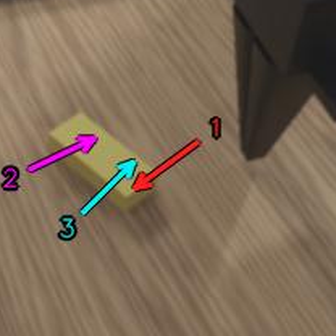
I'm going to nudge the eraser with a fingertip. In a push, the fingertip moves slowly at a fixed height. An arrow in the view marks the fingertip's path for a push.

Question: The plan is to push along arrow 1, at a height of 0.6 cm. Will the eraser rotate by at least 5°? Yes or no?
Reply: Yes
